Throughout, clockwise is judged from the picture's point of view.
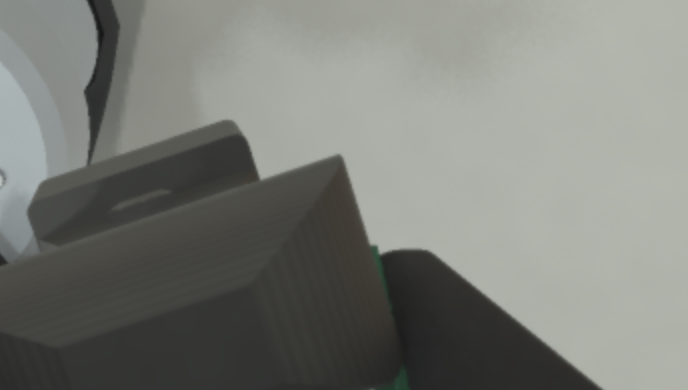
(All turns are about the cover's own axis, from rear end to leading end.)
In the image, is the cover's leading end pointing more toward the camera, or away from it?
Away

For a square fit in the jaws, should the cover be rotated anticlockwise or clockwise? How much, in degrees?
Clockwise, 18 deg
